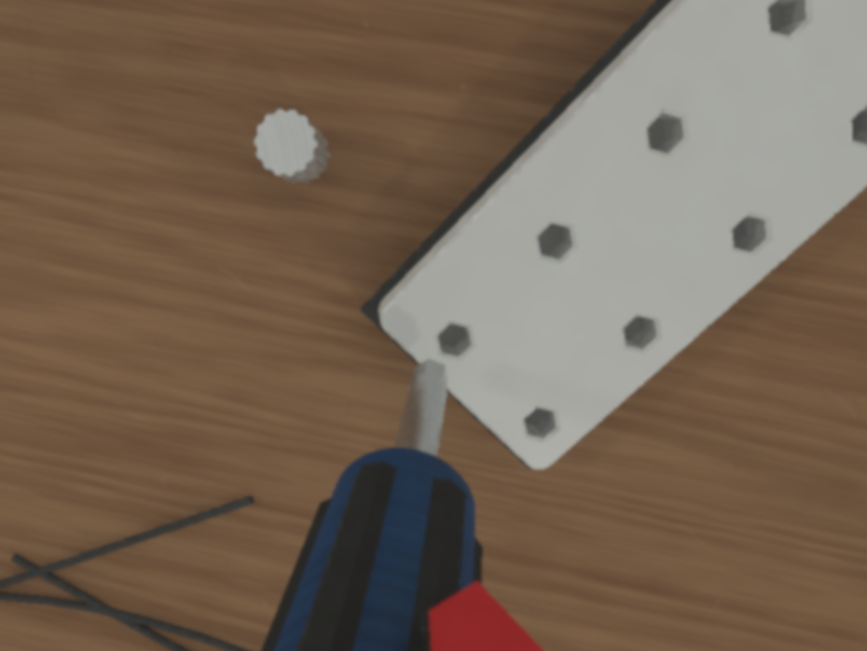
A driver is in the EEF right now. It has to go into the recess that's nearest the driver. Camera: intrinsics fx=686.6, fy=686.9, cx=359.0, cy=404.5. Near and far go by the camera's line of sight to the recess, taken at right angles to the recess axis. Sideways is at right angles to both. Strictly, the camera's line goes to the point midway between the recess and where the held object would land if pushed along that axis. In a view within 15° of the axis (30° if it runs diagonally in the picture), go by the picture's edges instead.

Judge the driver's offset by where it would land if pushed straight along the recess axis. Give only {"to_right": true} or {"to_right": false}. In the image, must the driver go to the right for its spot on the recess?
{"to_right": true}
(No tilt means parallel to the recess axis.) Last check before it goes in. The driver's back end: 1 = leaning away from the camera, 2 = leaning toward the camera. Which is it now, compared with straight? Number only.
1
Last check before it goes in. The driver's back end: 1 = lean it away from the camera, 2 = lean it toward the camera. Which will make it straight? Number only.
2
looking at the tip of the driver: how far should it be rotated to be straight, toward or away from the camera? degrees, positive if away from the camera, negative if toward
+2°
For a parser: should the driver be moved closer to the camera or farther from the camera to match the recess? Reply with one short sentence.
It should be moved closer to the camera.
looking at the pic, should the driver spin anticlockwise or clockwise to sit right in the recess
anticlockwise
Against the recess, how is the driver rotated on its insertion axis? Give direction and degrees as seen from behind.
Clockwise 6°
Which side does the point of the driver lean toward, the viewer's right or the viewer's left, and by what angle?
The viewer's right, 13°
